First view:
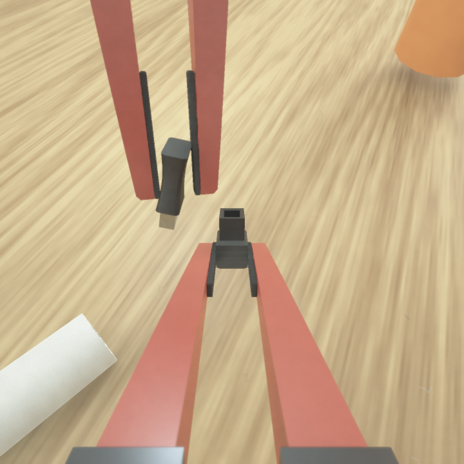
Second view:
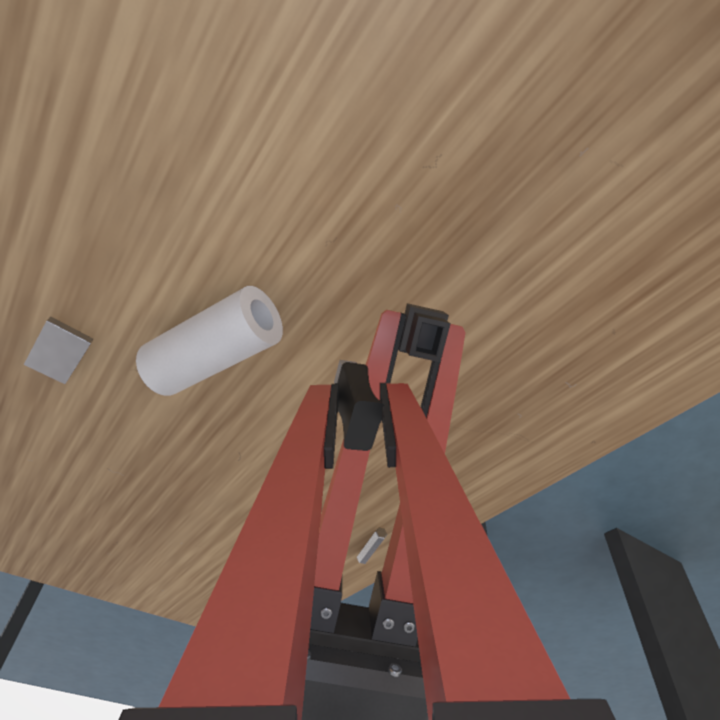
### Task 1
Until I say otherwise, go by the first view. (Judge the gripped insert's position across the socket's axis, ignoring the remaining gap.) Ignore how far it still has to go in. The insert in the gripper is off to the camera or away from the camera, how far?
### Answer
To the camera, 13 mm.
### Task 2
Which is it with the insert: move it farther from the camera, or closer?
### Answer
Move it farther from the camera, 13 mm.
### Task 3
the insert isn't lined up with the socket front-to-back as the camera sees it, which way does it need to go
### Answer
back, away from the camera
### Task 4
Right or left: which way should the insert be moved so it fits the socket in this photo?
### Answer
right
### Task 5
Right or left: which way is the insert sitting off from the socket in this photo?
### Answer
left
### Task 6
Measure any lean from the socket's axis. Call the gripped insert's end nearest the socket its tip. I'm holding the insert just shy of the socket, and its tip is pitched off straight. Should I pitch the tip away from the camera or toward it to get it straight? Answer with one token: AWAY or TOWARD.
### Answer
TOWARD
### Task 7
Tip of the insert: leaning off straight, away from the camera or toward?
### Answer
Away
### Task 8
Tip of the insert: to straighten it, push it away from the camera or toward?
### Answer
Toward
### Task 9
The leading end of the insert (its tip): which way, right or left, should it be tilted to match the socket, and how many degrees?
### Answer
Right, 11°
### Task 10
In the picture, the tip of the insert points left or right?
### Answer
left
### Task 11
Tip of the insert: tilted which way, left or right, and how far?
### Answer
11° to the left
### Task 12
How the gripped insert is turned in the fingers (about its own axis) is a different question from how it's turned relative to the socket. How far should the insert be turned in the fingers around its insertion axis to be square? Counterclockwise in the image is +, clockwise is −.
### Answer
15°
